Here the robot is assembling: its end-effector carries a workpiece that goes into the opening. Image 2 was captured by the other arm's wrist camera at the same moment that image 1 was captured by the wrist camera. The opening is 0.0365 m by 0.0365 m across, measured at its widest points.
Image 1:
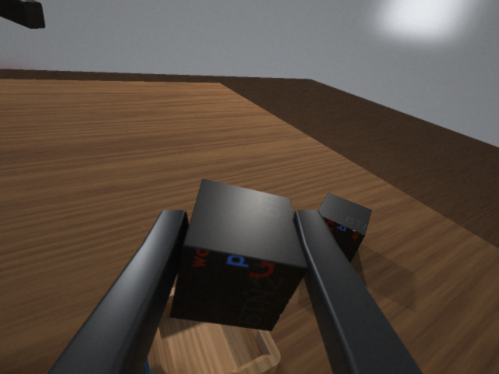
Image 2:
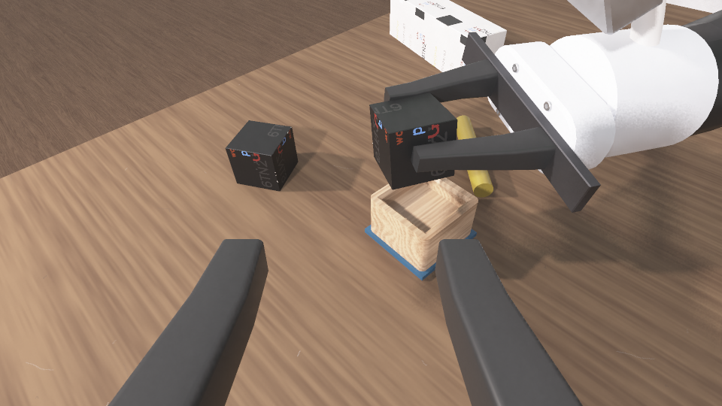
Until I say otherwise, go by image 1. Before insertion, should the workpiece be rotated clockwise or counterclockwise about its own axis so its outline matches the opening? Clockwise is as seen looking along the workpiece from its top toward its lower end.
Counterclockwise

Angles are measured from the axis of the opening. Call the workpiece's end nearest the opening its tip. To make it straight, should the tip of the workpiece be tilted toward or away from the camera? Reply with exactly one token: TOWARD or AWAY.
AWAY

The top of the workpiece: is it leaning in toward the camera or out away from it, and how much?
Out away from the camera, 2 degrees

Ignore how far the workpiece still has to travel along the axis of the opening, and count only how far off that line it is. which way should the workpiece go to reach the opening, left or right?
left

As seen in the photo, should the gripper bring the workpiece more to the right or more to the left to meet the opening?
It should bring it more to the left.

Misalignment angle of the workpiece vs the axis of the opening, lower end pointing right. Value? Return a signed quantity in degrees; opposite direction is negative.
-8

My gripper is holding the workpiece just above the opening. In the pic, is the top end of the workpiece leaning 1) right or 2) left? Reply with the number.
1

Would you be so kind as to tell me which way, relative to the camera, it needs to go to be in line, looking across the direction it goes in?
Toward the camera
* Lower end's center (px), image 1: [225, 281]
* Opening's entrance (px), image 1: [206, 327]
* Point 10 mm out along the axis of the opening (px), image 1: [208, 315]
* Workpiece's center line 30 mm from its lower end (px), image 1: [244, 226]
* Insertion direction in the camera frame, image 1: [-0.14, 0.82, 0.55]
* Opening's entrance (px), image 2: [424, 198]
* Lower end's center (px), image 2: [412, 166]
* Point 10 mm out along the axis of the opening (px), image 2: [425, 186]
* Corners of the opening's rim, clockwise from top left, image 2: [381, 197], [422, 170], [466, 199], [425, 230]
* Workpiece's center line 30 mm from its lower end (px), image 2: [411, 118]
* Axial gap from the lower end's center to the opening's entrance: 0.0229 m
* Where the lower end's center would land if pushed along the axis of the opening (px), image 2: [409, 194]
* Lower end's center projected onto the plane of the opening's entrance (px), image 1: [220, 312]
